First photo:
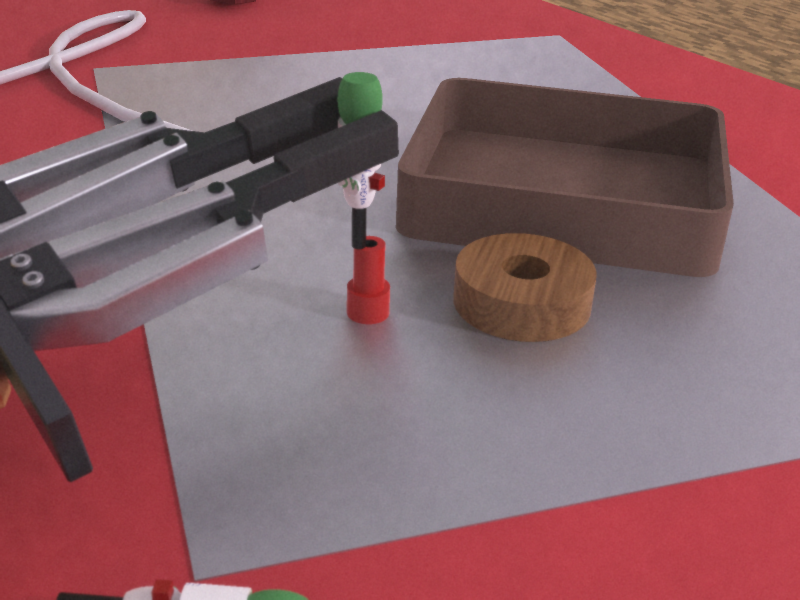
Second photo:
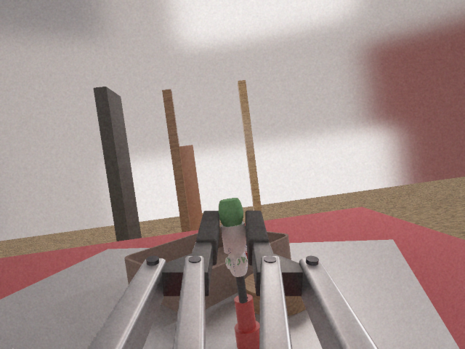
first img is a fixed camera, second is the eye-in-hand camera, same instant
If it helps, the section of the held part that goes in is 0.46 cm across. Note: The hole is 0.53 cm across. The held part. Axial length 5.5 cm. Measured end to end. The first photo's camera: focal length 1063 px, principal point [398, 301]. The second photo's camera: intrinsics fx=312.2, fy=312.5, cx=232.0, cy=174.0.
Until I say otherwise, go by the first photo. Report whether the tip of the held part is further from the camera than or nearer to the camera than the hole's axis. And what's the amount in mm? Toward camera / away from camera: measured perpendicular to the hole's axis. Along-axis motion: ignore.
nearer, 2.2 mm
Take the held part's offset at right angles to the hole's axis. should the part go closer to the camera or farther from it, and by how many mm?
farther from the camera, 2.2 mm
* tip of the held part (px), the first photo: [358, 246]
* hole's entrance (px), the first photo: [369, 243]
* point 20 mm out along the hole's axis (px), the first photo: [370, 186]
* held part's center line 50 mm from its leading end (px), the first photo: [360, 95]
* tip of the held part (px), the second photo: [243, 301]
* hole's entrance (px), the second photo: [243, 298]
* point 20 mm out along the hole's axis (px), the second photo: [238, 262]
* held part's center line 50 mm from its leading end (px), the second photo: [230, 209]
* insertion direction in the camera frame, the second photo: [0.13, 0.99, 0.06]
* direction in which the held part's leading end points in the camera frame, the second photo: [0.14, 0.99, 0.06]
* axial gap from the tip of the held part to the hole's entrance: 0.2 mm
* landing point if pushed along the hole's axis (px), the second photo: [243, 301]
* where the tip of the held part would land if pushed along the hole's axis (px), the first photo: [358, 246]
